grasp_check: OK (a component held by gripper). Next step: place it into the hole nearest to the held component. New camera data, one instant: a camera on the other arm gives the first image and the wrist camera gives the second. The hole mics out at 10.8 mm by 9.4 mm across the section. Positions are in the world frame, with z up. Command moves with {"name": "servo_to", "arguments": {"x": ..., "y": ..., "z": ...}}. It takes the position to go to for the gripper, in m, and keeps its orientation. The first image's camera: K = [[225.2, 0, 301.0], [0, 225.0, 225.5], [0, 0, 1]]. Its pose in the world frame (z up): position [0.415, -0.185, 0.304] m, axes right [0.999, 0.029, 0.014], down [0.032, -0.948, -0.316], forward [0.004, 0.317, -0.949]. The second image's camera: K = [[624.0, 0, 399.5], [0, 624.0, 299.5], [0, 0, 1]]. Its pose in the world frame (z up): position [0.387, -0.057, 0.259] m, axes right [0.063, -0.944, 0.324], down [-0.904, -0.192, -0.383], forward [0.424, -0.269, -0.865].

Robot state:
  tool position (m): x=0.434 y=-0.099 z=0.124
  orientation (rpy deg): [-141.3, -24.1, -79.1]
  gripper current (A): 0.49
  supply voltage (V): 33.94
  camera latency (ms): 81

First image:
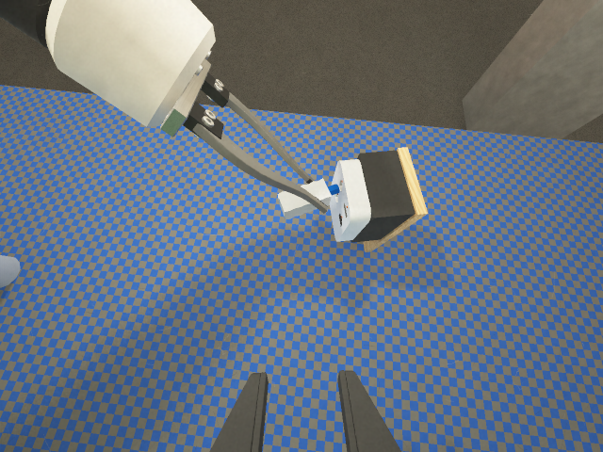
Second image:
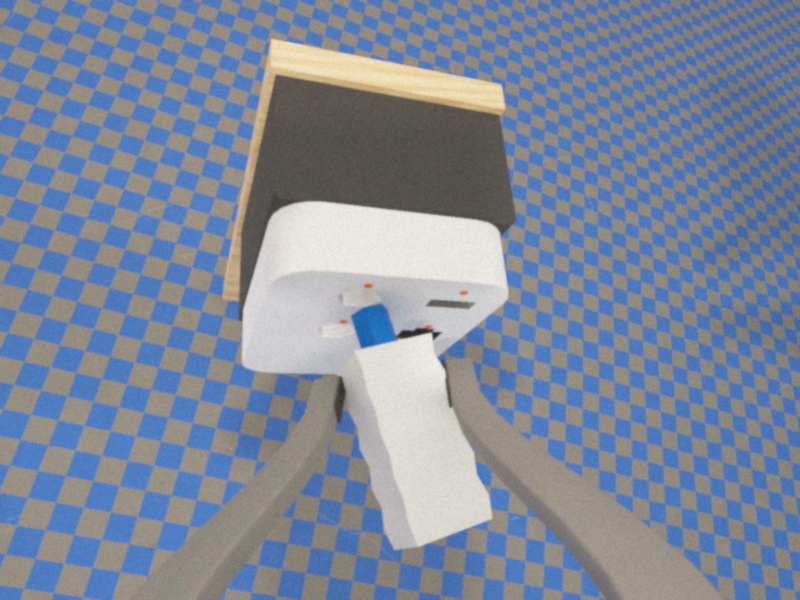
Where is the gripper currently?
x=0.434 y=-0.099 z=0.124
